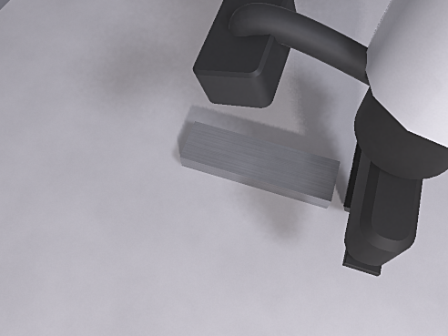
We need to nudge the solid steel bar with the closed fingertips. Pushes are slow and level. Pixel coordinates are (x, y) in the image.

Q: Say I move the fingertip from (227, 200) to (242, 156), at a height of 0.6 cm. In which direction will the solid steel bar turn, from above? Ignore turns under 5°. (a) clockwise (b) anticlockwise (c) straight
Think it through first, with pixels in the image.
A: In the image, it goes mostly up.
The center of mass is at (259, 163).
The push's line passes left of the center of mass.
Pushing up, left of the center of mass, turns it clockwise.
Answer: a
